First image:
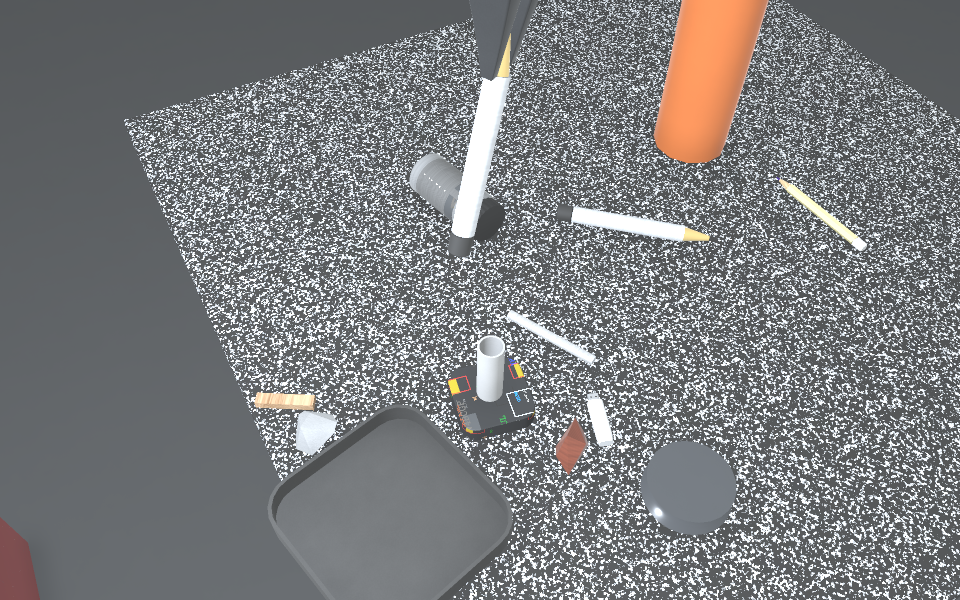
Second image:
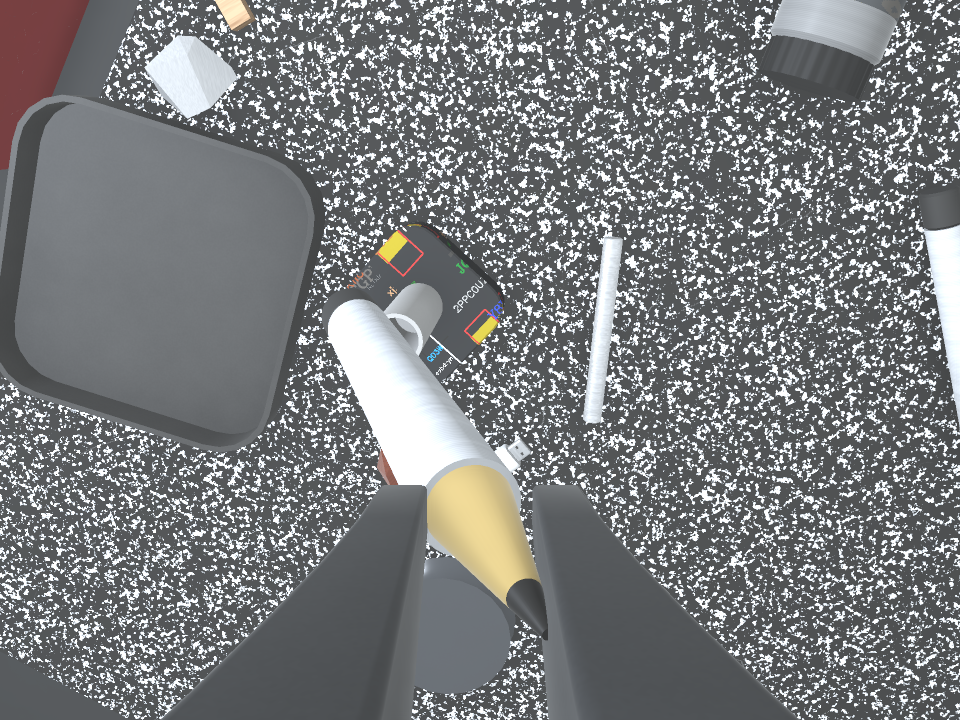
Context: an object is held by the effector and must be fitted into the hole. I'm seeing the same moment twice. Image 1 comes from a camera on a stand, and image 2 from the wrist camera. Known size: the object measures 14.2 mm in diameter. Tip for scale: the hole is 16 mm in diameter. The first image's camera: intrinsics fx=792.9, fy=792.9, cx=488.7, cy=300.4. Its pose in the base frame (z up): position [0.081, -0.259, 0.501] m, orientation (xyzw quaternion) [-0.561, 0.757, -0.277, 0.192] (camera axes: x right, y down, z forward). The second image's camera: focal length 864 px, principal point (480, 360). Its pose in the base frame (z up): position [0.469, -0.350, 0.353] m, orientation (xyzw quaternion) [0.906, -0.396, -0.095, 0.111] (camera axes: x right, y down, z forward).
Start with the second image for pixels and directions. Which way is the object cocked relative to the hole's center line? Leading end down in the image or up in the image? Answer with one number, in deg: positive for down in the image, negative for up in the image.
-1
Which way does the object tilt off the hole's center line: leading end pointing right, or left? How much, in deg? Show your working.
Leading end at (349, 315)
50 mm back along its center line: (385, 372)
If it were straight, that would be at (291, 373)
The difference has a component of 90.1 px right
At about 5.01 px/mm, that's 90.1 / 5.01 = 18.0 mm
Its back end leans asin(18.0 / 50) = 21° that way, so its leading end points left
Answer: 21° left
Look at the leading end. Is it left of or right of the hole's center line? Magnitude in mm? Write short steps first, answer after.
Leading end at (349, 315), hole at (395, 340)
Gap along the axis ≈ 75.8 mm
Pushed straight in, it lands at (401, 263)
Its miss has a component of 7.9 px right
Scale that way ≈ 2.92 px/mm
Offset = 7.9 / 2.92 = 2.7 mm
Answer: 2.7 mm right
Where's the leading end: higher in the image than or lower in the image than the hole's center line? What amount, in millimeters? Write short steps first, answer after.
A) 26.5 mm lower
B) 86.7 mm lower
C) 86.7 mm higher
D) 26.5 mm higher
Leading end at (349, 315), hole at (395, 340)
Gap along the axis ≈ 75.8 mm
Pushed straight in, it lands at (401, 263)
Its miss has a component of 76.6 px up in the image
Scale that way ≈ 2.89 px/mm
Offset = 76.6 / 2.89 = 26.5 mm
Answer: D
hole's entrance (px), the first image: (491, 346)
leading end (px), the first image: (458, 252)
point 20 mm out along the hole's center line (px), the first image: (491, 328)
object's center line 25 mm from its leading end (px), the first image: (466, 215)
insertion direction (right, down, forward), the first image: [-0.02, 0.63, 0.77]
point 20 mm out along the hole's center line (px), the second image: (384, 356)
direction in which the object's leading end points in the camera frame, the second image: [-0.28, -0.27, 0.92]
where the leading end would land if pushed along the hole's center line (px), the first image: (459, 327)
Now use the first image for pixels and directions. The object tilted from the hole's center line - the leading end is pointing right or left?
left
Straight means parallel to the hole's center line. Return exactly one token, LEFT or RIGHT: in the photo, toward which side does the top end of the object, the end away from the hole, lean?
RIGHT
